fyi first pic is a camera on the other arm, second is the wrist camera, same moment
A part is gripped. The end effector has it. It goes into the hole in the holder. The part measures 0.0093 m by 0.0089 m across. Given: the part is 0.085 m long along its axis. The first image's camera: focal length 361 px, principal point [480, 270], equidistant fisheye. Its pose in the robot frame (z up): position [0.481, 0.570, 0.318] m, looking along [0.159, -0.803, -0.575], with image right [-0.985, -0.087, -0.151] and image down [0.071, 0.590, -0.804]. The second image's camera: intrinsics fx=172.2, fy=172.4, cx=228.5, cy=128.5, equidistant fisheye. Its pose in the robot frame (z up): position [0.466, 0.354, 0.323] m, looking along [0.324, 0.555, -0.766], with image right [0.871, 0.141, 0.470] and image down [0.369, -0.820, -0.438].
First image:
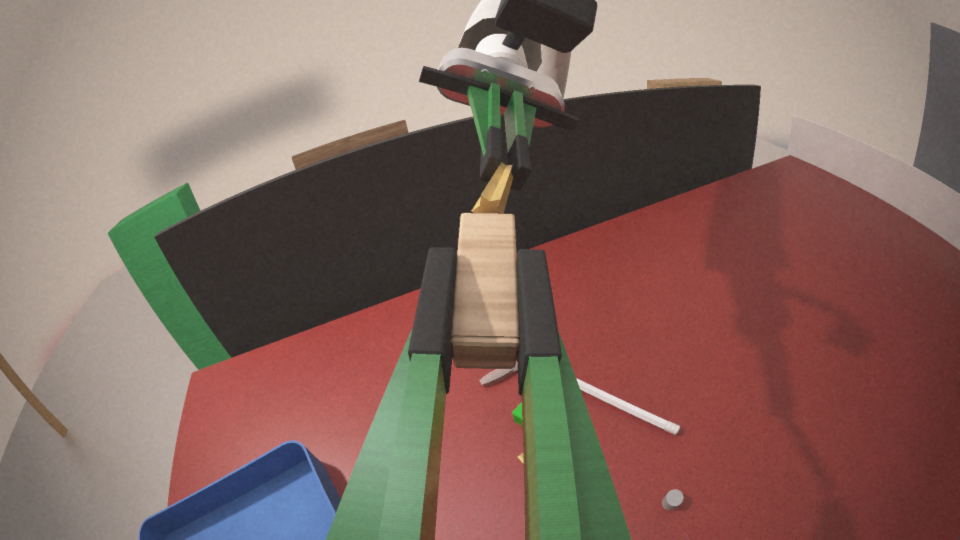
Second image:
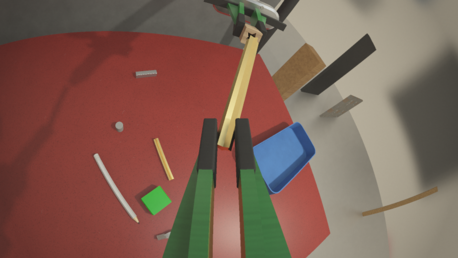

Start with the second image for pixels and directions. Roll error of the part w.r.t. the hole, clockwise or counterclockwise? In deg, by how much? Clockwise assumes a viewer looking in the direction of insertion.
clockwise, 9°
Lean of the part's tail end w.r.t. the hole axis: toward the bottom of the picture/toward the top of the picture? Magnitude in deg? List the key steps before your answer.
Leading end at [253, 40]
50 mm back along its center line: [238, 91]
If it were straight, that would be at [266, 61]
The difference has a component of 35.5 px toward the bottom of the picture
At about 1.69 px/mm, that's 35.5 / 1.69 = 21.0 mm
Its tail end leans asin(21.0 / 50) = 25° that way, so its leading end points toward the top of the picture
Answer: down, 25°
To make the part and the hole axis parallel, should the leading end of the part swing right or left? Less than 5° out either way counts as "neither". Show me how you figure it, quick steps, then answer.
Leading end at [253, 40]
50 mm back along its center line: [238, 91]
If it were straight, that would be at [266, 61]
The difference has a component of 24.2 px left
At about 1.85 px/mm, that's 24.2 / 1.85 = 13.1 mm
Its tail end leans asin(13.1 / 50) = 15° that way, so its leading end points right
Answer: left
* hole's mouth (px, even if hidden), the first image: [487, 231]
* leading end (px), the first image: [487, 210]
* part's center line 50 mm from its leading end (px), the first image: [500, 181]
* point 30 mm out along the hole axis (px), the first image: [488, 166]
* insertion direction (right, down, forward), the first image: [-0.03, 0.80, -0.60]
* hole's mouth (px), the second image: [251, 37]
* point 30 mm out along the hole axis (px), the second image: [257, 46]
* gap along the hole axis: 8.6 mm
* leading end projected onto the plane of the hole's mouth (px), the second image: [251, 37]
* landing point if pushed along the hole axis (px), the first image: [487, 231]
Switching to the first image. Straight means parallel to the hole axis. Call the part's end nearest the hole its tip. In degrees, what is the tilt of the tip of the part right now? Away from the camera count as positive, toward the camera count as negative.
-29°
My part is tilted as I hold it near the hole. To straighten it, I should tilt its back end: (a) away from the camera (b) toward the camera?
b
